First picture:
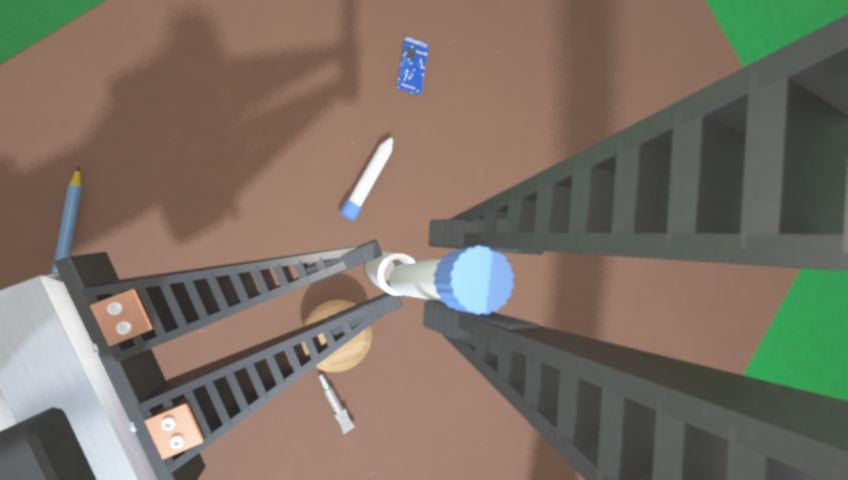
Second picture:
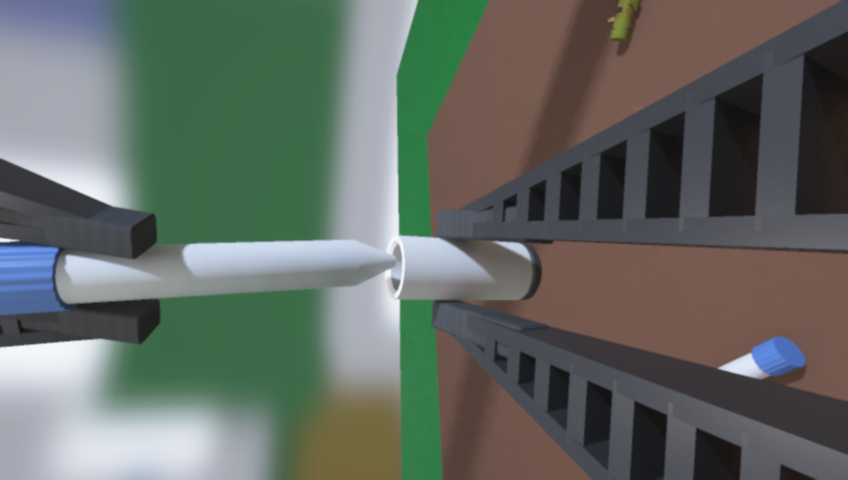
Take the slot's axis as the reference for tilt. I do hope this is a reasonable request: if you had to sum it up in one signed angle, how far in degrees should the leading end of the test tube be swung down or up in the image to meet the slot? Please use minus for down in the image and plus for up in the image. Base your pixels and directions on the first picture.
+5°
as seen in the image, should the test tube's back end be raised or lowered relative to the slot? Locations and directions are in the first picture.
it should be lowered.
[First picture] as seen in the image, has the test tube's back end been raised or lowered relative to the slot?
it's been raised.
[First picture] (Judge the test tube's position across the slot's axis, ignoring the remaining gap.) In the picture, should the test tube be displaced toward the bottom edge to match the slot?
No
